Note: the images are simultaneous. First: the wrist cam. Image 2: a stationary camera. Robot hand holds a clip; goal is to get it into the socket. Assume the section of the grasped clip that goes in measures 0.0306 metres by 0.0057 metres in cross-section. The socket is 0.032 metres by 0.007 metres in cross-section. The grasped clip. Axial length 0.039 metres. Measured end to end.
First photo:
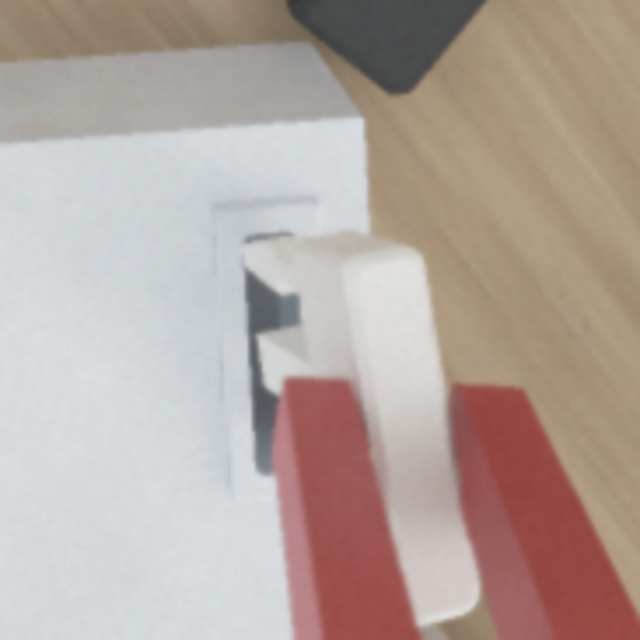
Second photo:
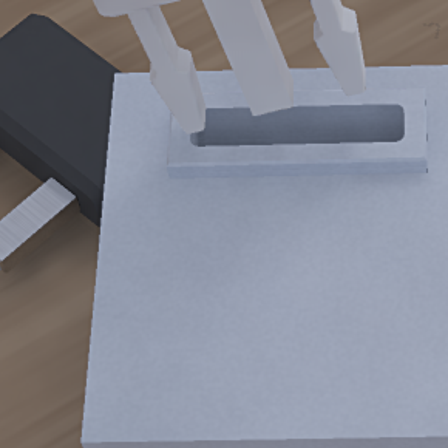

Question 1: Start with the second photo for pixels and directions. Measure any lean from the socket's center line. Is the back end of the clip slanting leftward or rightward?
It slants leftward.
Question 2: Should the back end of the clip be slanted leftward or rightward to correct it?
It should be slanted rightward.
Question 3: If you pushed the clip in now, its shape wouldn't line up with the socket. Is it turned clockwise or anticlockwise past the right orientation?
It's turned anticlockwise past it.
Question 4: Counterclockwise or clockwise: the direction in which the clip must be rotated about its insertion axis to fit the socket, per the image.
clockwise
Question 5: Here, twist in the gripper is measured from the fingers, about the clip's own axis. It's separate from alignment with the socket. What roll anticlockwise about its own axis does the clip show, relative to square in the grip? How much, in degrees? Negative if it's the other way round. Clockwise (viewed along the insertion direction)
12
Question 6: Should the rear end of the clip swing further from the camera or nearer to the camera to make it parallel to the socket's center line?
Nearer
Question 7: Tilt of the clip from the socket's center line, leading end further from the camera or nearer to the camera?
Nearer
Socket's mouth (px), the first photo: (276, 354)
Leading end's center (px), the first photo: (281, 354)
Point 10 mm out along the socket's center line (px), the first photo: (288, 392)
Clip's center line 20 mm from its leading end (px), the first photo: (341, 390)
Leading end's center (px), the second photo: (274, 100)
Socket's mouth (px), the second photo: (297, 125)
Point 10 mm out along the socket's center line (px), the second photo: (292, 82)
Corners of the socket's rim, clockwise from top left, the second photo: (191, 108), (404, 103), (404, 141), (189, 146)
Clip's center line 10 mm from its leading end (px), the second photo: (252, 48)
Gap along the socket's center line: 6.0 mm
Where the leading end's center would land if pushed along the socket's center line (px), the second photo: (278, 125)
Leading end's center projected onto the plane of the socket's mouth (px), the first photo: (274, 332)
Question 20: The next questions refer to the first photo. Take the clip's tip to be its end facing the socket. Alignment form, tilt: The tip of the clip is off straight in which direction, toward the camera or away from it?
The tip is off straight by 11° away from the camera.
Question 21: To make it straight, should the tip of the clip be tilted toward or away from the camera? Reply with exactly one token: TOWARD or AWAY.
TOWARD
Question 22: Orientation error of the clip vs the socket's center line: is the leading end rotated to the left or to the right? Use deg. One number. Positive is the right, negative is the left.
-14
